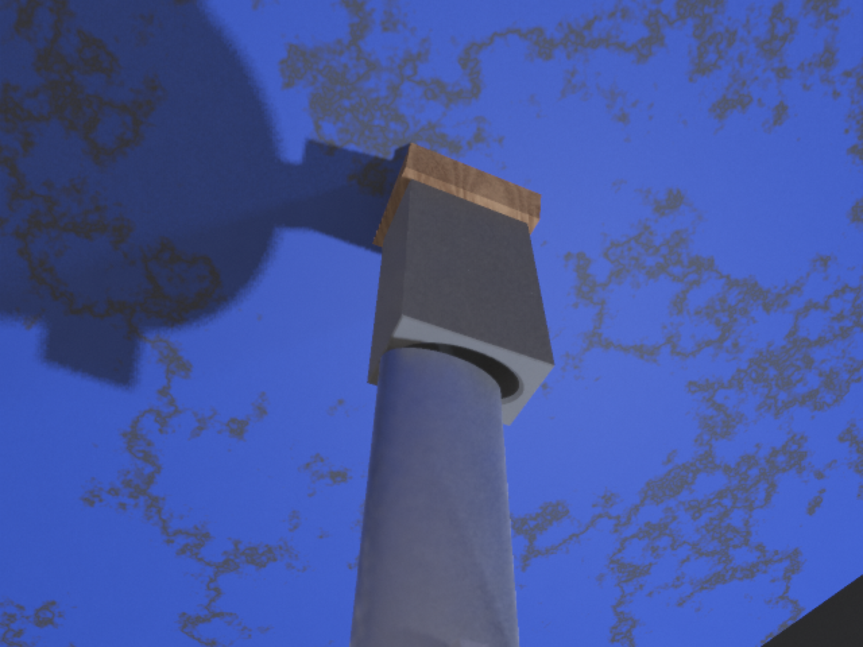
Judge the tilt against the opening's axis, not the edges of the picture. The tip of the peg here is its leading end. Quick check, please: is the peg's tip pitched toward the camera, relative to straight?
Yes

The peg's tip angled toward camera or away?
toward

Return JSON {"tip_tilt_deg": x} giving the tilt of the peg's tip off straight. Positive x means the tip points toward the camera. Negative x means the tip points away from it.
{"tip_tilt_deg": 2}

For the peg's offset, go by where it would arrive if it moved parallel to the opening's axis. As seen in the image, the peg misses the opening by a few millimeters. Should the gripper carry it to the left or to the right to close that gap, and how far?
To the right, 4 mm

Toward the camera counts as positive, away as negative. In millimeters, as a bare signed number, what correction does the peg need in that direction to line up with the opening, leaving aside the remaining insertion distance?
-2

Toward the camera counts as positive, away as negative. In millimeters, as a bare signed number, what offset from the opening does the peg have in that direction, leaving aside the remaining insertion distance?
2

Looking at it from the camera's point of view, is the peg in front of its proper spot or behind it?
front

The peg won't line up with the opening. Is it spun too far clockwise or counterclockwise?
It's spun 3° too far clockwise.

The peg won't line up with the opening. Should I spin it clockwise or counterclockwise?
Spin it 3° counterclockwise.

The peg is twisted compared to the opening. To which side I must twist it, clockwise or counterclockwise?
Counterclockwise
